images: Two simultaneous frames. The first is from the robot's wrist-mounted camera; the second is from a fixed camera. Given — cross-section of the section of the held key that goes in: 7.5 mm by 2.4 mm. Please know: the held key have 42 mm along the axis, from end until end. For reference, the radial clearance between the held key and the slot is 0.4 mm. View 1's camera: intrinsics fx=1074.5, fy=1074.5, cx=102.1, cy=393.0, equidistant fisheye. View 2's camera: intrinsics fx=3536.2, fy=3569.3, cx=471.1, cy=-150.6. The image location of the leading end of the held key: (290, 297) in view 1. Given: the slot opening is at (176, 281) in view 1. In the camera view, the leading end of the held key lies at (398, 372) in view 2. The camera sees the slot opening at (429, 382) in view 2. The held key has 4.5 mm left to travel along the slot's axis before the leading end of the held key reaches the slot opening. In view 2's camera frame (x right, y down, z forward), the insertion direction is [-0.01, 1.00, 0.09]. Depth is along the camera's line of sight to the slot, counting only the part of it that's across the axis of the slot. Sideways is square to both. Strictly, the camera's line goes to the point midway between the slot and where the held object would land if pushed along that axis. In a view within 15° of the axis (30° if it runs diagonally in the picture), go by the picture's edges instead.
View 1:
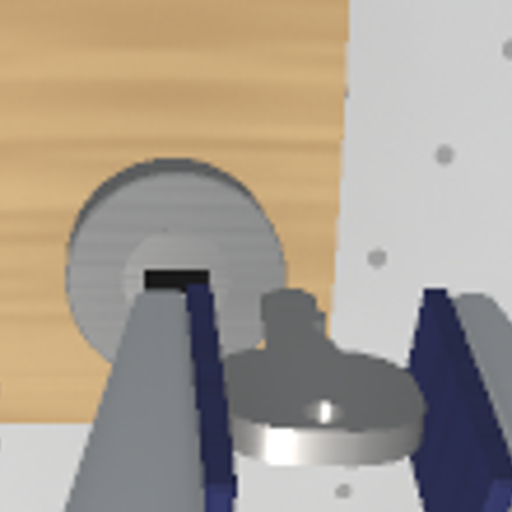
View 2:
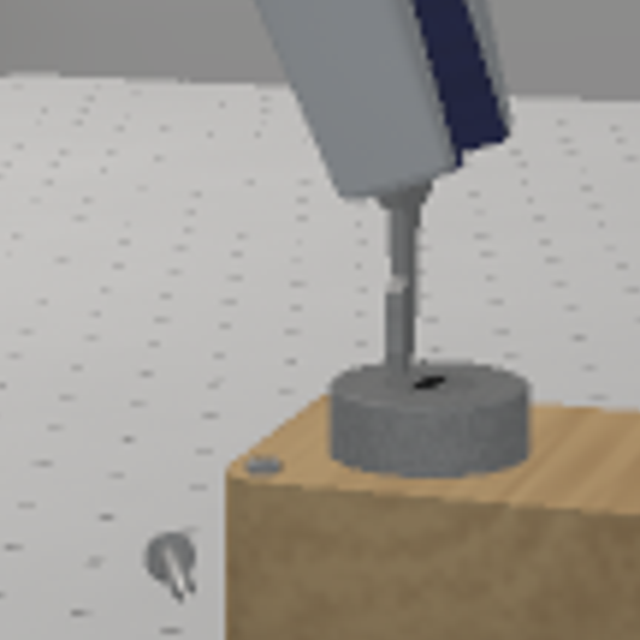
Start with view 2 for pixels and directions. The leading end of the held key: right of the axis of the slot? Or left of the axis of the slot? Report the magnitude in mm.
Left, 4 mm
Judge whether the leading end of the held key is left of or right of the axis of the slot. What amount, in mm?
Left, 4 mm
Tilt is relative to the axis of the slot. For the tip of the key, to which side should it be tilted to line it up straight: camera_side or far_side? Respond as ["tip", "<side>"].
["tip", "far_side"]
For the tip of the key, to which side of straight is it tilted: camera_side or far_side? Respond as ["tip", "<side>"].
["tip", "camera_side"]
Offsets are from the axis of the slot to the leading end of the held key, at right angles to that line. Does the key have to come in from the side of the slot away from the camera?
No
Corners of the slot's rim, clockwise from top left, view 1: (143, 269), (209, 269), (208, 293), (143, 293)
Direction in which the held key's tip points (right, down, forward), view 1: [0.09, -0.39, 0.92]
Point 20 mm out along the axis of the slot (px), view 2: (431, 239)
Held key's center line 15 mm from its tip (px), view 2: (402, 260)
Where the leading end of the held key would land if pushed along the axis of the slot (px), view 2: (398, 405)
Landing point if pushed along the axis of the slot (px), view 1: (284, 286)
